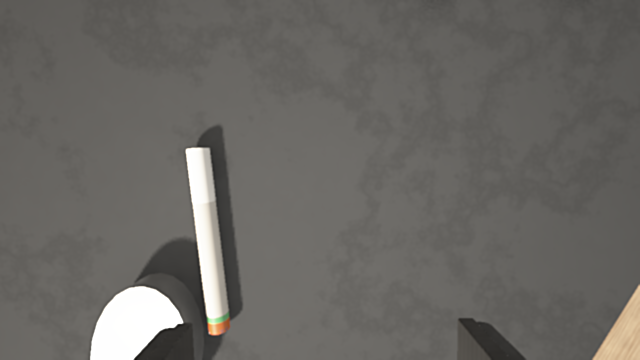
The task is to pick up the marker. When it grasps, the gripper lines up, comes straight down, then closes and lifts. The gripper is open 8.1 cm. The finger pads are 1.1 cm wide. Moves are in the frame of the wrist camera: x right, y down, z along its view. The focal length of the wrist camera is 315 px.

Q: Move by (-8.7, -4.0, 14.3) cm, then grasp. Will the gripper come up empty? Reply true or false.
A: false
